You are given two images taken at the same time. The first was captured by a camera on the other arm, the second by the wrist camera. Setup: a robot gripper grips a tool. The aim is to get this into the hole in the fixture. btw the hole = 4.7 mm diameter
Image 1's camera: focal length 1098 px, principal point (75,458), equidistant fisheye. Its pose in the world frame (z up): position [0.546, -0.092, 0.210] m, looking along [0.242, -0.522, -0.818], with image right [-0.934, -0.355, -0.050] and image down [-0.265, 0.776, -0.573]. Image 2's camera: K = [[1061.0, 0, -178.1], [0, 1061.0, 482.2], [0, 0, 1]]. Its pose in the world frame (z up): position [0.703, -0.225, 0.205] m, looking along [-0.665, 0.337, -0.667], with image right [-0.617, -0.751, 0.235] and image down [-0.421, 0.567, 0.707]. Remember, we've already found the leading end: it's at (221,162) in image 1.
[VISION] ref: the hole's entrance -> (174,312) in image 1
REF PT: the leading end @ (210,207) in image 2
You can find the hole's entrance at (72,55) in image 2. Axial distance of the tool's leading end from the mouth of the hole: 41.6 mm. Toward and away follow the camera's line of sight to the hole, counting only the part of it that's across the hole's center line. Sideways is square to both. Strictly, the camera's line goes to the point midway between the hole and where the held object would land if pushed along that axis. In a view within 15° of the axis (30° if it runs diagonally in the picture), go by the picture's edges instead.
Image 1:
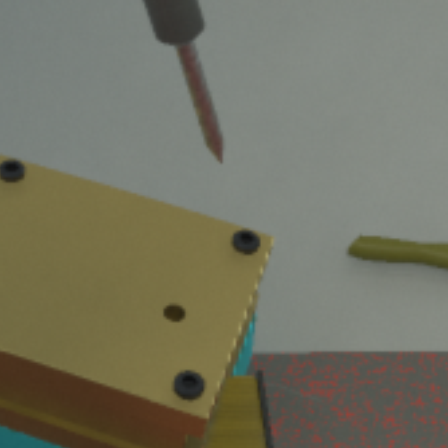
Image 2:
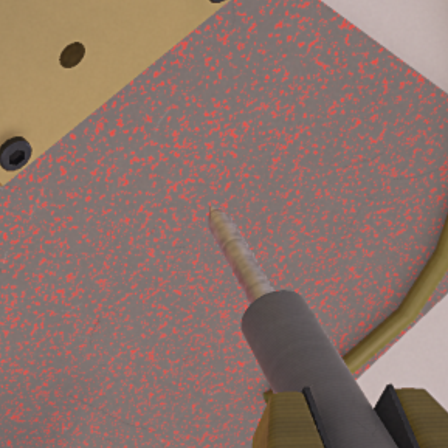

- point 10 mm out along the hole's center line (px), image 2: (99,86)

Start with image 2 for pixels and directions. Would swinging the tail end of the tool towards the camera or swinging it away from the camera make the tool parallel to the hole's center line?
away

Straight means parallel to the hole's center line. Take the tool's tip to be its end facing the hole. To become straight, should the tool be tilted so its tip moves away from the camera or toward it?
It should be tilted so its tip moves toward the camera.
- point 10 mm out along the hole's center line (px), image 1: (180,280)
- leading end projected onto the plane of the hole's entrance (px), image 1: (190,313)
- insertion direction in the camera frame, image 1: [-0.05, 0.54, 0.84]
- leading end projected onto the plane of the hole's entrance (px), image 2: (85,62)
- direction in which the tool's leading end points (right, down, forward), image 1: [0.31, 0.51, 0.80]

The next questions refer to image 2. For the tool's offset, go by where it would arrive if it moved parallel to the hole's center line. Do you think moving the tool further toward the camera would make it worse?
No

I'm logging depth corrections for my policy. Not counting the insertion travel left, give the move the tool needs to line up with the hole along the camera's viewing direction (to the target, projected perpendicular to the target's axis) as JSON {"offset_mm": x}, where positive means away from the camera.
{"offset_mm": -3.2}

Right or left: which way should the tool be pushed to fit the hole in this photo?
It should be pushed to the left.

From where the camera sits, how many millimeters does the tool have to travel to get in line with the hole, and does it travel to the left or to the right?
0.8 mm, to the left
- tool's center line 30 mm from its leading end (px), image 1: (180,29)
